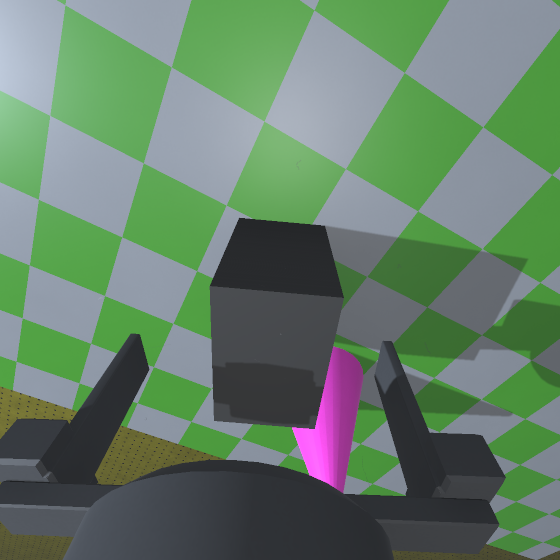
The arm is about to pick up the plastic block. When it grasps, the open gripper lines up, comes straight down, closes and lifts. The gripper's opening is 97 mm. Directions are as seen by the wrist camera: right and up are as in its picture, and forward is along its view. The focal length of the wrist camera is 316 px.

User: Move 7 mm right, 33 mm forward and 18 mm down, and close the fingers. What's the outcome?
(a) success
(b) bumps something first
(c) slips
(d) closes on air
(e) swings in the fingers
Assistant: a
